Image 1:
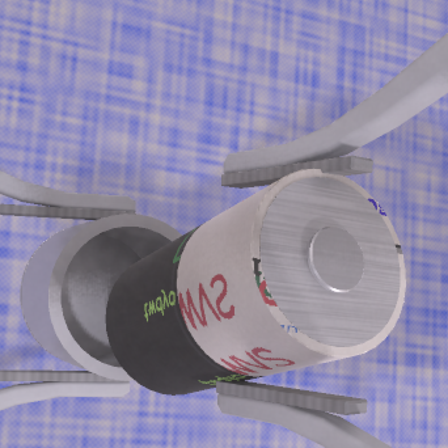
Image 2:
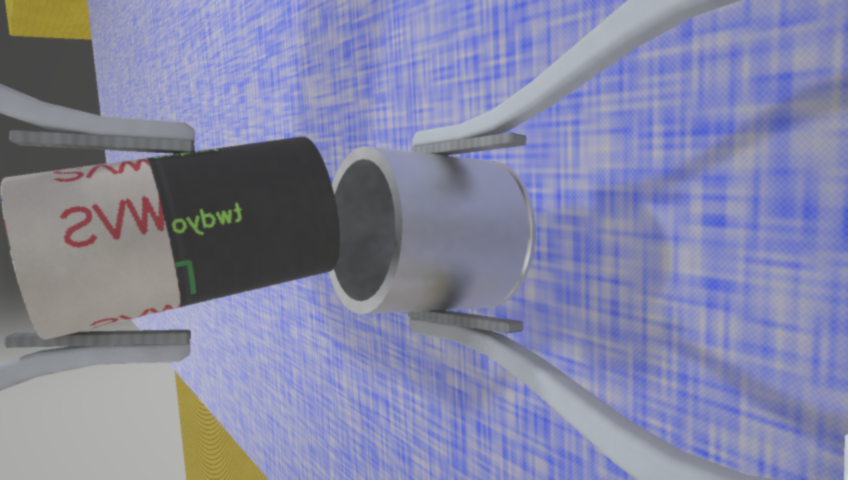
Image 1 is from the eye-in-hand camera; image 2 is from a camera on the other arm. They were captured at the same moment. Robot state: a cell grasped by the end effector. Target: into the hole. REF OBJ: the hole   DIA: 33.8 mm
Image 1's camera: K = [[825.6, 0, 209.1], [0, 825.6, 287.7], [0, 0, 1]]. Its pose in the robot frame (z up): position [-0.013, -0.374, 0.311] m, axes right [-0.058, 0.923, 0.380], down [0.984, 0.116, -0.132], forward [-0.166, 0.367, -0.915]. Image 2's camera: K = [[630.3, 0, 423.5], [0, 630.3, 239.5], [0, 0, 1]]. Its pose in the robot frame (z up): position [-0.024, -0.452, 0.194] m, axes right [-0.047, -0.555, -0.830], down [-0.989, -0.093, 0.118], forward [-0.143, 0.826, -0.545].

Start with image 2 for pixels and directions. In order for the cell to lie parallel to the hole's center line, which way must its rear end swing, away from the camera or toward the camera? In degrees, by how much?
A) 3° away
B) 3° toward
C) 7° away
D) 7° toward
D
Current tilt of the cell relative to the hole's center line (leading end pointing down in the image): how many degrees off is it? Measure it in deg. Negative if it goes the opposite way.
-13
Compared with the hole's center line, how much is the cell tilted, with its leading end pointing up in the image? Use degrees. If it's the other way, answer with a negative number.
13
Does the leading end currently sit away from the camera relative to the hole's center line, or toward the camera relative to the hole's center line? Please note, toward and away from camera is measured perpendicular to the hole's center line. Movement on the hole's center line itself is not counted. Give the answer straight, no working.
away
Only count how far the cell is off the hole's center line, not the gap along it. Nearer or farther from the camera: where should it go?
nearer
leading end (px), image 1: (170, 324)
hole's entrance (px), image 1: (131, 297)
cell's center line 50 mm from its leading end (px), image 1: (296, 275)
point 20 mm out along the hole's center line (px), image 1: (158, 298)
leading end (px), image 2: (315, 204)
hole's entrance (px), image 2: (359, 230)
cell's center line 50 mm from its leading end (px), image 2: (85, 248)
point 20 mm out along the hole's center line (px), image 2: (278, 227)
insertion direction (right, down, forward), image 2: [0.84, 0.02, 0.55]
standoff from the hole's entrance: 8.1 mm
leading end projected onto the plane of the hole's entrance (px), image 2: (346, 206)
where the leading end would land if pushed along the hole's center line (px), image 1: (159, 322)
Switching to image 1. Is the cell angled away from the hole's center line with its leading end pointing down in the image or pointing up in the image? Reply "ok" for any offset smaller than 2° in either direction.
down
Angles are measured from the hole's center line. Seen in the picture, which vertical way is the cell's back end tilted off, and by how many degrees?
Up, 14°
